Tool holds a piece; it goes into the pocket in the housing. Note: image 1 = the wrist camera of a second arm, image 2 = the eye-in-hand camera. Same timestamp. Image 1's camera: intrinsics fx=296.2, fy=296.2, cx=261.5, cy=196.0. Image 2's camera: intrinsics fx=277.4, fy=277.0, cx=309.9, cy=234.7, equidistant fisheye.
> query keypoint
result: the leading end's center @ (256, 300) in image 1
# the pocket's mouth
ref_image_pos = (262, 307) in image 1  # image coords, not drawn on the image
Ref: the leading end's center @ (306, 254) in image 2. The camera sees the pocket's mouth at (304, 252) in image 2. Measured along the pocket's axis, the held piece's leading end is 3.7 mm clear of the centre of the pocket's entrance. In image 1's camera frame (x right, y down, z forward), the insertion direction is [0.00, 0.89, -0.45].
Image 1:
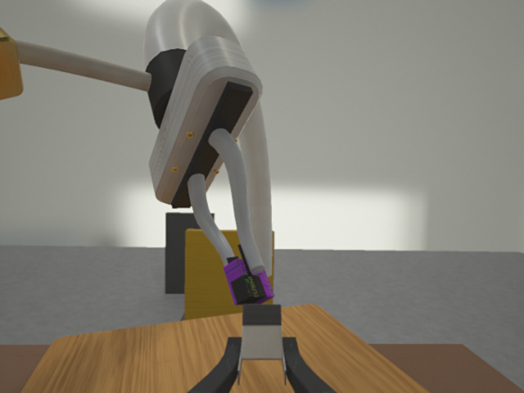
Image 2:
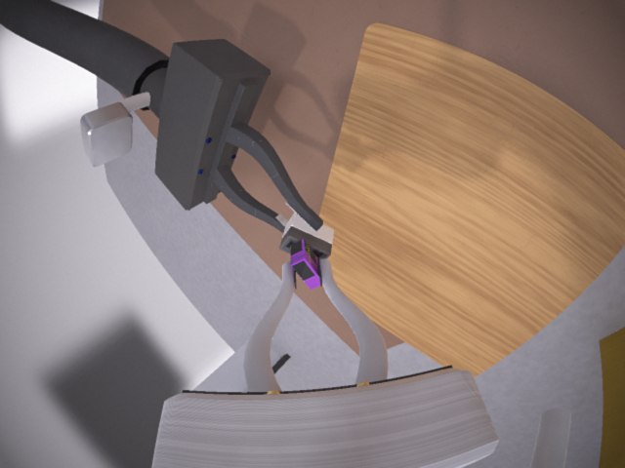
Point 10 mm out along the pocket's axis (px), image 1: (262, 288)
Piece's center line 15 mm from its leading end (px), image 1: (247, 275)
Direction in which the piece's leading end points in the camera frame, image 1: [0.35, 0.80, -0.49]
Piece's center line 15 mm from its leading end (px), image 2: (307, 268)
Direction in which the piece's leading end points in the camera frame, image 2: [-0.07, -0.55, 0.83]
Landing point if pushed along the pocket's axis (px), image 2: (307, 250)
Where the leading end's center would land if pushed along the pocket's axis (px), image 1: (256, 308)

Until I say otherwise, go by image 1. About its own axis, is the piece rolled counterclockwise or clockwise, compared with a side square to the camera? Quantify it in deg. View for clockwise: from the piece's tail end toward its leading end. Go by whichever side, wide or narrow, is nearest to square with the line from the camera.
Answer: 31° clockwise

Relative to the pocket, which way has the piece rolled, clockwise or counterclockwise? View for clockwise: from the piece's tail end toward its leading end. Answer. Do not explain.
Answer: Clockwise

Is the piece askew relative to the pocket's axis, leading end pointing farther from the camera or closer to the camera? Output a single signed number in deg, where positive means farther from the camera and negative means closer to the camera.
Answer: -5

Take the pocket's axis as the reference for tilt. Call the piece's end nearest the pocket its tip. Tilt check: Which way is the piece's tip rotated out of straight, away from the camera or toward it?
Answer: The tip is rotated 5° toward the camera.

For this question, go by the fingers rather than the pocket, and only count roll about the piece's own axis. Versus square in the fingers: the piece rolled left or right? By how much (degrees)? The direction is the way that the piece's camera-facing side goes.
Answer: 26° right

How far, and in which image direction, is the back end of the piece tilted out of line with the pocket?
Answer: 20° to the left

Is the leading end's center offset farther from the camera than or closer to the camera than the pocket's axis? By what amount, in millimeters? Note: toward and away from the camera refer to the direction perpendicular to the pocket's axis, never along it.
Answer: 1 mm farther
